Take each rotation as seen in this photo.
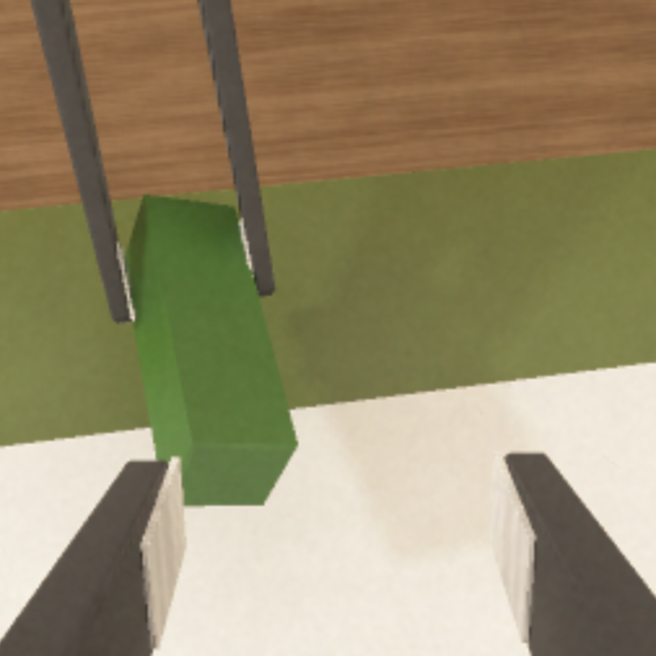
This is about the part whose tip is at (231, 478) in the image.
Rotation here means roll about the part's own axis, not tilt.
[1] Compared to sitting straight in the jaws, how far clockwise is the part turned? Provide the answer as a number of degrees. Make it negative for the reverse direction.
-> 24
